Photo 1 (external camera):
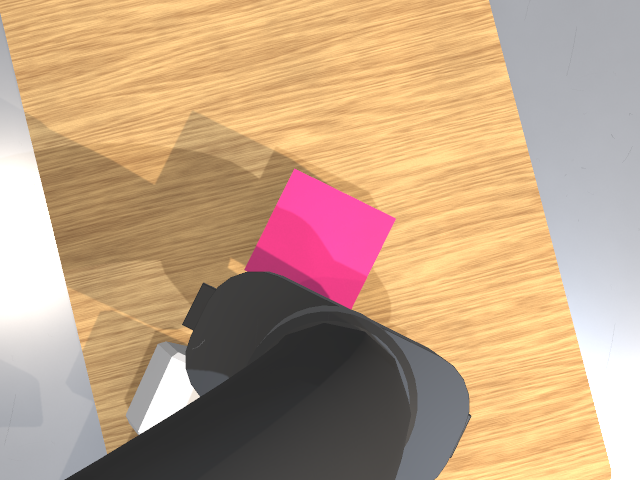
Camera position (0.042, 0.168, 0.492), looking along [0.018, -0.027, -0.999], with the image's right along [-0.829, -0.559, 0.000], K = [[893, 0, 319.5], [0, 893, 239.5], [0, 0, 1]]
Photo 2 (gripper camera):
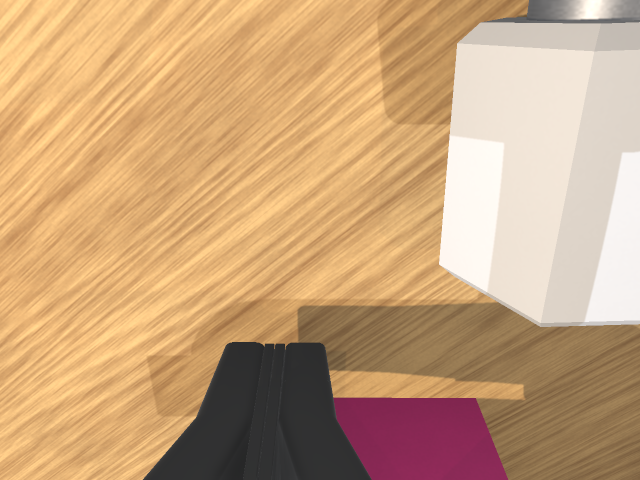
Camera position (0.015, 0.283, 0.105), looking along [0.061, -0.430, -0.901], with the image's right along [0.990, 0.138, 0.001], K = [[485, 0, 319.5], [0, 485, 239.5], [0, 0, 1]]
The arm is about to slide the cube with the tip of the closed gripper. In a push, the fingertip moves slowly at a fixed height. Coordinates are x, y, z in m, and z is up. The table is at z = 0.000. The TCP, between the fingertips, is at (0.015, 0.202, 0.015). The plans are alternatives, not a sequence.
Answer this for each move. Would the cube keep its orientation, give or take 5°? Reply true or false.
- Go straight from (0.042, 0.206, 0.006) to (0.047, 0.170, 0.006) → true
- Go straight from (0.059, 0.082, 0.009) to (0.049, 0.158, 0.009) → true
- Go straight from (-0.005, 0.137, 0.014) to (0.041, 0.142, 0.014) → false
